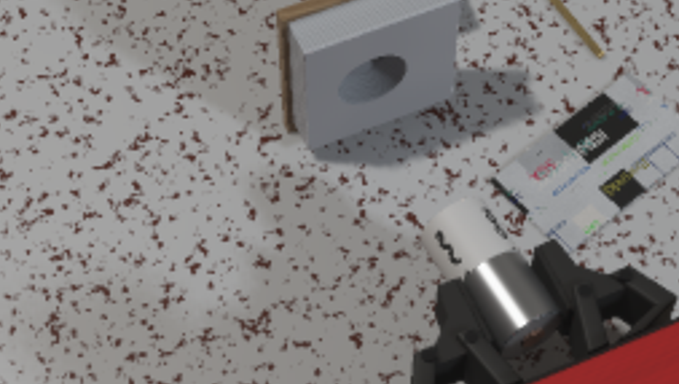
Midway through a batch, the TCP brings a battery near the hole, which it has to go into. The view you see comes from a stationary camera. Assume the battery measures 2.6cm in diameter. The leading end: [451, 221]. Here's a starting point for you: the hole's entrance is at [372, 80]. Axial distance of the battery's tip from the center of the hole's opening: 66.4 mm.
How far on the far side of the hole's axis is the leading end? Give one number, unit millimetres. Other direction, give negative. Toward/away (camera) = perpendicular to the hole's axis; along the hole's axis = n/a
-5.1
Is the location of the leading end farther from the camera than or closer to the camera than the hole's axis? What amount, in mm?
closer, 5.1 mm
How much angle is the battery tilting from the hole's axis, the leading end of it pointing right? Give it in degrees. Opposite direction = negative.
-6
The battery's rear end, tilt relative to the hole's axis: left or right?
right
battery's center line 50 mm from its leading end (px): [531, 336]
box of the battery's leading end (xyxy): [419, 195, 483, 245]
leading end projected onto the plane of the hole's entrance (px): [372, 72]
